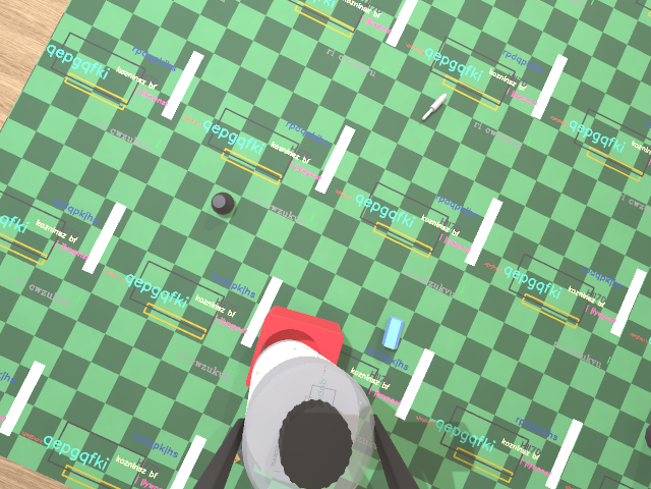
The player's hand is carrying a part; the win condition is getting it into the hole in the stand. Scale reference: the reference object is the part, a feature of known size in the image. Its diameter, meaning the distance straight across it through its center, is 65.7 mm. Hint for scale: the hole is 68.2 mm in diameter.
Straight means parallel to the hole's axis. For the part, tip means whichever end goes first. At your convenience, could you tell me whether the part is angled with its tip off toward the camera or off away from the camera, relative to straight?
Away
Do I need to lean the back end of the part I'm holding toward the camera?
No.
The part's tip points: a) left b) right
a
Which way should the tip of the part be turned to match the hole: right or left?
Right
